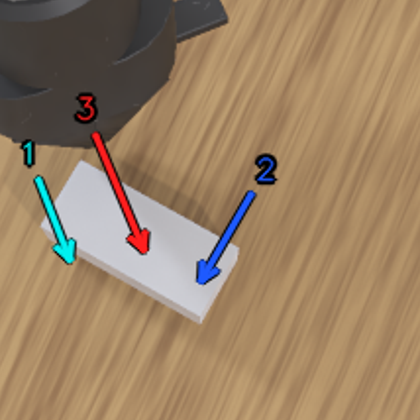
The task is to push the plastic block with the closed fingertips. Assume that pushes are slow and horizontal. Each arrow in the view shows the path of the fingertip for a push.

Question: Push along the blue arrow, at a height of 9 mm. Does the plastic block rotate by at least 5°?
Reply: Yes
